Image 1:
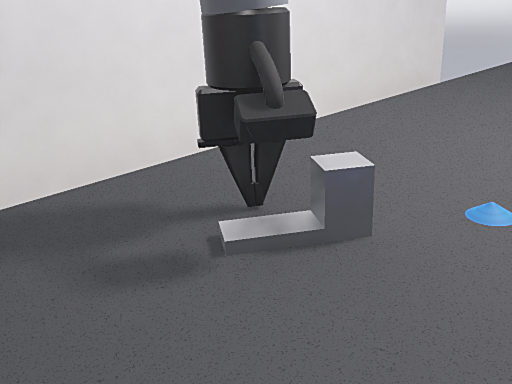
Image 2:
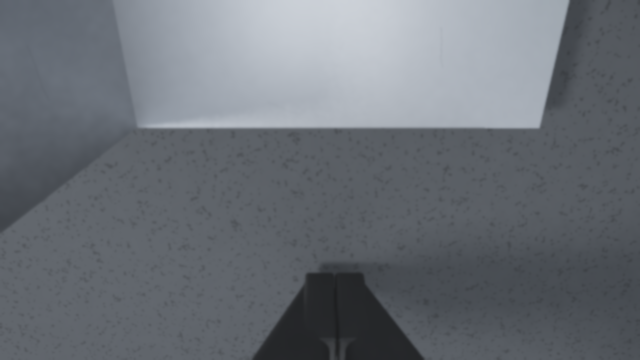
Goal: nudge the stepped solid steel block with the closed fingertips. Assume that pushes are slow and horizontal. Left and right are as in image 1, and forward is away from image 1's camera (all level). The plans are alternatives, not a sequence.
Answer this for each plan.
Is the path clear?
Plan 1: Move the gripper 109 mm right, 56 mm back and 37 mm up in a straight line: No.
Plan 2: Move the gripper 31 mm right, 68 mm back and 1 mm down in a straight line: No.
